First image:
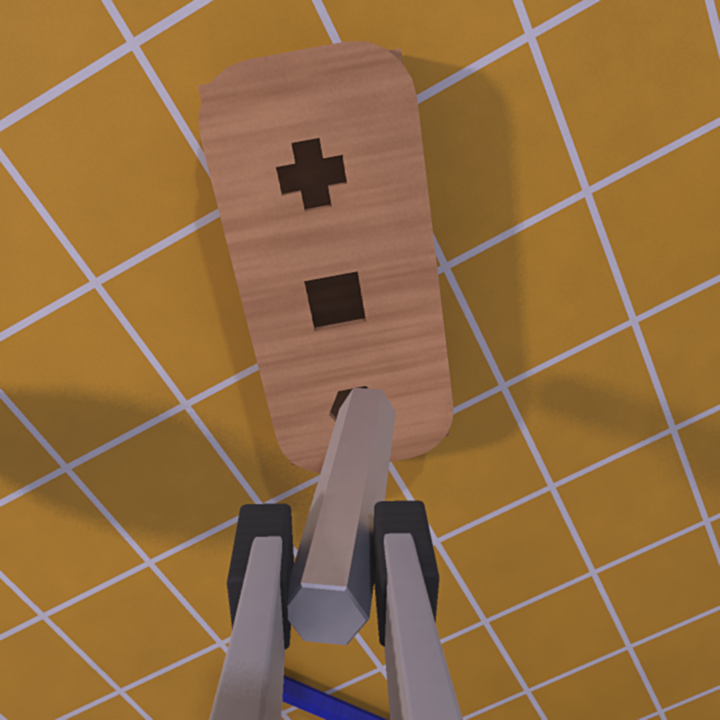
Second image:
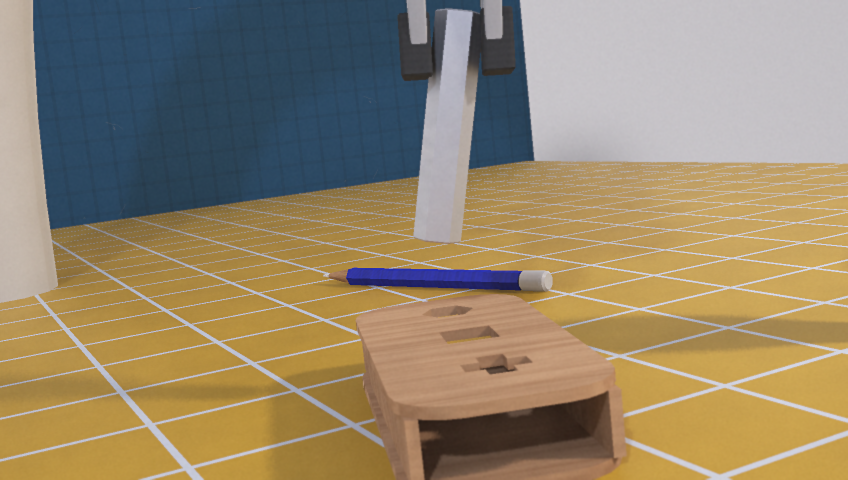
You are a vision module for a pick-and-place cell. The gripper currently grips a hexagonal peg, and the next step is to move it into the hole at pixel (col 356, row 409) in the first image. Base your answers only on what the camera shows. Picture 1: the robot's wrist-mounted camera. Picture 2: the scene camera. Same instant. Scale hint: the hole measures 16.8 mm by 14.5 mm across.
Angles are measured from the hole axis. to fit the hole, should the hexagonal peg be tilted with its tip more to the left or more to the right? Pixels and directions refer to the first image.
left
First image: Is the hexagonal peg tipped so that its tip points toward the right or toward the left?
Its tip points toward the right.
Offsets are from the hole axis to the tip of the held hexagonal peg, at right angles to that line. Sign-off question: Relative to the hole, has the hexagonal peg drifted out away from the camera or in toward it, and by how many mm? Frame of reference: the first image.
In toward the camera, 12.8 mm
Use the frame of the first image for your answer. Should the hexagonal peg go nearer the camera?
No
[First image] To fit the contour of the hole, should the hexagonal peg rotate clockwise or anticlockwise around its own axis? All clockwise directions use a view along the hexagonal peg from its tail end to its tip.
anticlockwise
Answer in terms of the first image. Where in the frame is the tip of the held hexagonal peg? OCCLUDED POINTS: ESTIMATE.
[367, 409]
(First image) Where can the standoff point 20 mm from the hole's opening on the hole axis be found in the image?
[362, 444]
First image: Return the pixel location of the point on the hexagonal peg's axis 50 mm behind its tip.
[340, 540]
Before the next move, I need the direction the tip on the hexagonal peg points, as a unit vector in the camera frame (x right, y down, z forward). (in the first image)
[0.12, -0.41, 0.90]
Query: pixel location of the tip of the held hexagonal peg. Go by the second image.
[436, 240]
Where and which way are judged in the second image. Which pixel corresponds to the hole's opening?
[447, 311]
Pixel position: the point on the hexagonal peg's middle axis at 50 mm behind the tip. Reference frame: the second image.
[453, 73]
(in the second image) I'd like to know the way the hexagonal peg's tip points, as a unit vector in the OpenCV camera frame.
[-0.10, 0.99, 0.12]
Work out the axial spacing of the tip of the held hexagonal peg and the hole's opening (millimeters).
24.9 mm
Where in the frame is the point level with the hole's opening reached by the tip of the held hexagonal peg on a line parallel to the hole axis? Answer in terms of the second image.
[445, 320]
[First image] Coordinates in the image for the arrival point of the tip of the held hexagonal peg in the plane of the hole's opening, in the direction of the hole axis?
[359, 369]
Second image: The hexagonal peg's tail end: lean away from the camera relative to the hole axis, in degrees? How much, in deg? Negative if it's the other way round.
1
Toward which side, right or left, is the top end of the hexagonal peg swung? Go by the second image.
right
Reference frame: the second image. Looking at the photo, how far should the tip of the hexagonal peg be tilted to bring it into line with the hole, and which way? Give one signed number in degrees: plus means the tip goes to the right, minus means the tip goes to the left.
12°
